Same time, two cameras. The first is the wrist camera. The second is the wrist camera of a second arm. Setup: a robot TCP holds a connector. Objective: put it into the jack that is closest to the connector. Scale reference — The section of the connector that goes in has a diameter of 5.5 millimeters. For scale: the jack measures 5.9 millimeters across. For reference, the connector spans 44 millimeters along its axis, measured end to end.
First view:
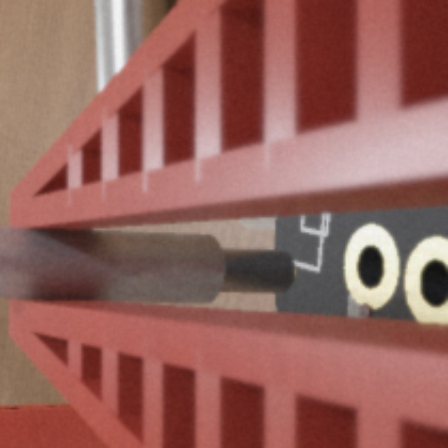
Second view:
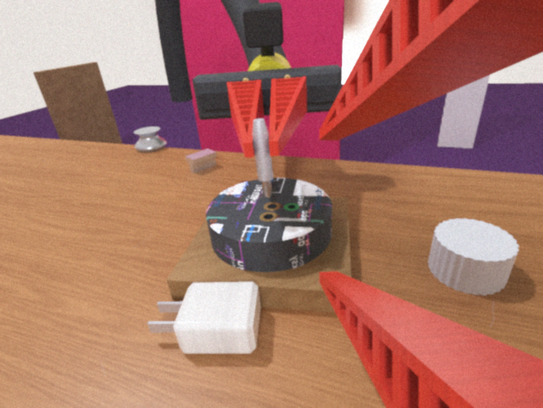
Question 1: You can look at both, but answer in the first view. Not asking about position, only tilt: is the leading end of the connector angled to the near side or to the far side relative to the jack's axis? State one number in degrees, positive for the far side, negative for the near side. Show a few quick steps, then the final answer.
If it were straight, the connector would be seen about 58° from end-on
It's seen about 57° from end-on
Its tail end leans 58 - 57 = 1° to the near side, so its leading end points to the far side
=> 1
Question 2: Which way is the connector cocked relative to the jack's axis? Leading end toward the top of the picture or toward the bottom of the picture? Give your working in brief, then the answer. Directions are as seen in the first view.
Leading end at (287, 271)
30 mm back along its center line: (60, 264)
If it were straight, that would be at (58, 272)
The difference has a component of 7.8 px toward the top of the picture
At about 8.44 px/mm, that's 7.8 / 8.44 = 0.9 mm
Its tail end leans asin(0.9 / 30) = 2° that way, so its leading end points toward the bottom of the picture
=> Down
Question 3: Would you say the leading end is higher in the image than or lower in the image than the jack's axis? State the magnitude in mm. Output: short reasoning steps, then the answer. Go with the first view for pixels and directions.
Leading end at (287, 271), jack at (371, 266)
Gap along the axis ≈ 12.8 mm
Pushed straight in, it lands at (379, 271)
Its miss has a component of 4.9 px toward the bottom of the picture
Scale that way ≈ 7.89 px/mm
Offset = 4.9 / 7.89 = 0.6 mm
=> Lower, 0.6 mm
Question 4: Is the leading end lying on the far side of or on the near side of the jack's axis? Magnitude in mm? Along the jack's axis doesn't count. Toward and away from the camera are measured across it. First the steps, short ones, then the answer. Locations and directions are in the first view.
The first view: leading end at (287, 271), jack at (371, 266)
The second view: leading end at (267, 196), jack at (268, 216)
Let g be the gap along the axis, d the offset away from the first view's camera, and s the offset downward in the first view
s ≈ 0.6 mm
In the first view it looks 9.5 mm out along the axis: 0.81 g + 0.58 d = 9.5
In the second view it looks 11.8 mm out along the axis: 0.85 g - 0.52 d - 0.04 s = 11.8
Solving: g = 12.9 mm, d = -1.6 mm
=> Near side, 1.6 mm
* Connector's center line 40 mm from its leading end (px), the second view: (259, 126)
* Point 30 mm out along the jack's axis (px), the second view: (264, 169)
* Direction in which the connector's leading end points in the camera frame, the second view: [0.10, 0.88, 0.47]
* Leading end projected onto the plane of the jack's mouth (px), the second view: (269, 215)
